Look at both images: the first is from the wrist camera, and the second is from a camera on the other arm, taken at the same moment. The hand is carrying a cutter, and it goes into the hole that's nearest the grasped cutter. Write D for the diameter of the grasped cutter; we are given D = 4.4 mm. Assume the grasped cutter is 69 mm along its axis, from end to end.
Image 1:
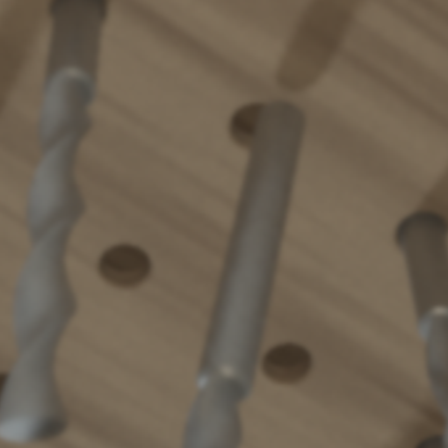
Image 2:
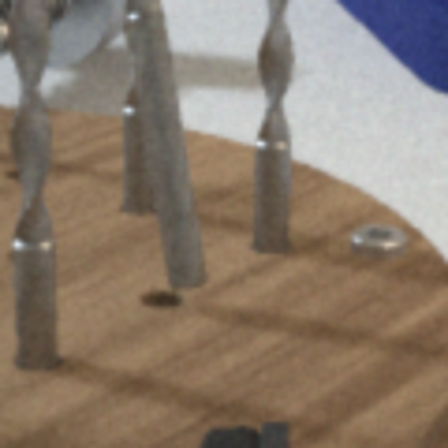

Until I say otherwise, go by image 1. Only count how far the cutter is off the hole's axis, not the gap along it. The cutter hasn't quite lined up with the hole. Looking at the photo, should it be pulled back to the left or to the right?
It should be pulled back to the left.
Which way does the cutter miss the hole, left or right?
right
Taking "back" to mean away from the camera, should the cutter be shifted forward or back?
back
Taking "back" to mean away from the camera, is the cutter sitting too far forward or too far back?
too far forward
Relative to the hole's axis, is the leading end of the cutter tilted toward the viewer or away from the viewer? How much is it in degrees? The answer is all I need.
Toward, 9 degrees
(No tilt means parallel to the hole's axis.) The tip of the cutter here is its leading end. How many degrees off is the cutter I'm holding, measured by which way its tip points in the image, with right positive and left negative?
12°
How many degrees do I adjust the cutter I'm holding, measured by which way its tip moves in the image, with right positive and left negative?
-12°
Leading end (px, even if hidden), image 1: [283, 115]
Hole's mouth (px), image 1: [257, 126]
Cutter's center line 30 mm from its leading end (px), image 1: [225, 380]
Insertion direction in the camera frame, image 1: [-0.02, -0.45, 0.89]
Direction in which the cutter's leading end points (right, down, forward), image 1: [0.18, -0.58, 0.79]
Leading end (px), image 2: [188, 286]
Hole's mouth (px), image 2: [162, 298]
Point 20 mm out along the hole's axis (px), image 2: [162, 130]
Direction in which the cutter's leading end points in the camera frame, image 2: [0.15, 0.97, 0.19]
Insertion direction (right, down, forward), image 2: [-0.03, 0.92, 0.38]
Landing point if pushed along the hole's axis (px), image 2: [188, 306]
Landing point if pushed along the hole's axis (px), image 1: [281, 100]
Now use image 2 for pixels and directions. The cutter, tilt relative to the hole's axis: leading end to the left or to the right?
Right
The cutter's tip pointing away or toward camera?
toward
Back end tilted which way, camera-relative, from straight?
Away from the camera.
